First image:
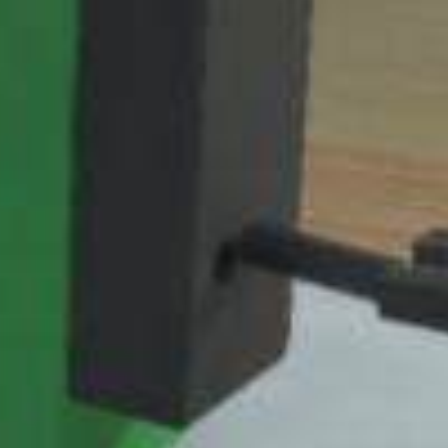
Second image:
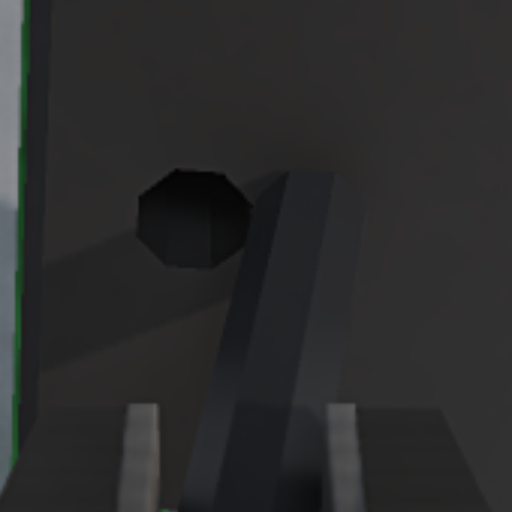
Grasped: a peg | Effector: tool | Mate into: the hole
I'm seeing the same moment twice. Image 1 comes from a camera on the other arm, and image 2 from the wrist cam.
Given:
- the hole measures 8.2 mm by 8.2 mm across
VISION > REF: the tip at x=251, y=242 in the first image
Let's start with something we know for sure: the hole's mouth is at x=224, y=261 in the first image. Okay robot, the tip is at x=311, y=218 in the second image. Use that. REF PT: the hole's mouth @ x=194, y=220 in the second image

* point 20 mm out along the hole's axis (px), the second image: x=195, y=386
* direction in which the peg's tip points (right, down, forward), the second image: [0.13, -0.64, 0.75]
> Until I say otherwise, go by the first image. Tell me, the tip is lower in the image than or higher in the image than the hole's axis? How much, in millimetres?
4 mm higher
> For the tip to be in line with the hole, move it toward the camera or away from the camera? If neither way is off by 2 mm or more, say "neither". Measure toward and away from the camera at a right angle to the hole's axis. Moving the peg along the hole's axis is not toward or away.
toward
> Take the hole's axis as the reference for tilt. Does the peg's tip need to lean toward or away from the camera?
It needs to lean toward the camera.
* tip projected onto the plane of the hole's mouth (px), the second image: x=310, y=212
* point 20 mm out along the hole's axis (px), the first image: x=329, y=285
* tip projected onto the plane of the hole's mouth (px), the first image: x=247, y=241
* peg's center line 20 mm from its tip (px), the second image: x=279, y=379
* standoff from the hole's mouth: 1 mm
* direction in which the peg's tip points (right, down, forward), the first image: [-0.74, -0.20, 0.65]
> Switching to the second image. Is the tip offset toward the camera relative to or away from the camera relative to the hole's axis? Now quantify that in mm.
0 mm
